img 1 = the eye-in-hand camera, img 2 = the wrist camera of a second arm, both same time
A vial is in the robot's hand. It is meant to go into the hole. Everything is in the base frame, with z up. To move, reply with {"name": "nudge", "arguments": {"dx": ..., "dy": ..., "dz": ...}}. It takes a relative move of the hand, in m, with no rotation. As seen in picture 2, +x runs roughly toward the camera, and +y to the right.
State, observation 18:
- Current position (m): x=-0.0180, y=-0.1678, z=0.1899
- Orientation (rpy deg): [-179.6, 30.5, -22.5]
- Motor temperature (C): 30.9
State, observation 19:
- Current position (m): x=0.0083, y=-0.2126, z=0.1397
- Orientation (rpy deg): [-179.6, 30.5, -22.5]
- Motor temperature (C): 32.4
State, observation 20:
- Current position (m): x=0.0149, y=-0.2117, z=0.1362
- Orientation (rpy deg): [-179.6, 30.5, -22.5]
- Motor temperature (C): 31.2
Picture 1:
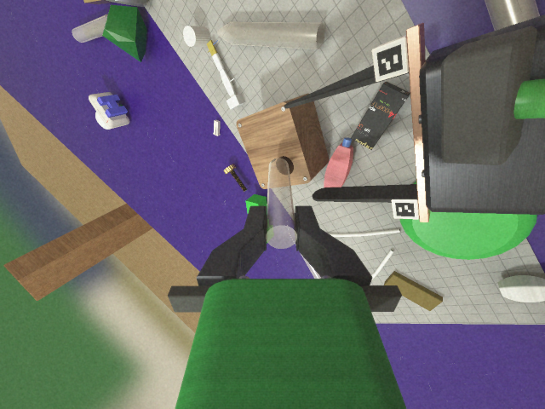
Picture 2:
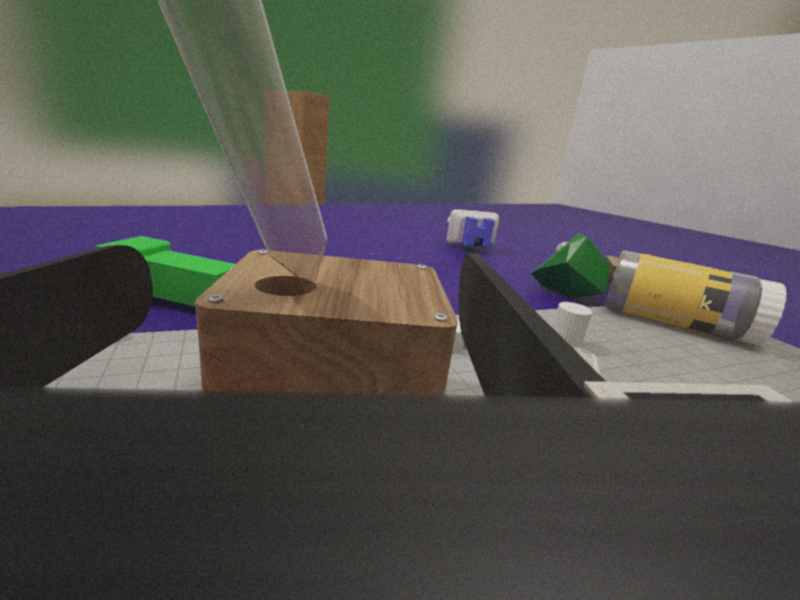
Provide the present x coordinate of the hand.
0.0149 m

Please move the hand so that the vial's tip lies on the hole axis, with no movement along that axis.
{"name": "nudge", "arguments": {"dx": 0.0041, "dy": -0.0075, "dz": 0.0000}}

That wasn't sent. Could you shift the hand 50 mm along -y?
{"name": "nudge", "arguments": {"dx": 0.0000, "dy": -0.0500, "dz": 0.0000}}
